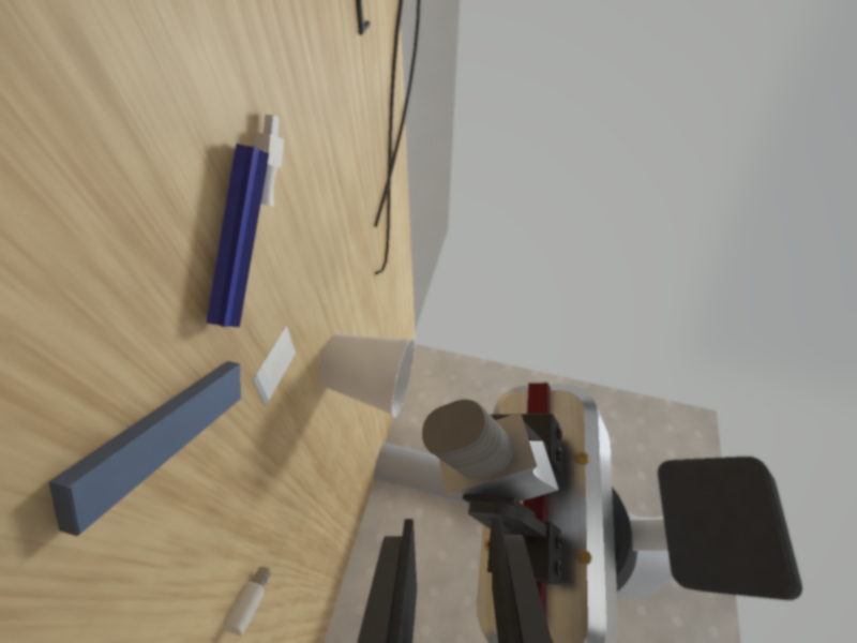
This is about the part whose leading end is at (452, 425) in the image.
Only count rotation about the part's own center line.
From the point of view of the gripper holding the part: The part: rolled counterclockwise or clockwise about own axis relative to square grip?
clockwise
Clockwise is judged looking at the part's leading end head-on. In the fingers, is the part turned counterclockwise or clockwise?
counterclockwise
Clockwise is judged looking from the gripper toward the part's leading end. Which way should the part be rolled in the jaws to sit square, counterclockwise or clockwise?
counterclockwise
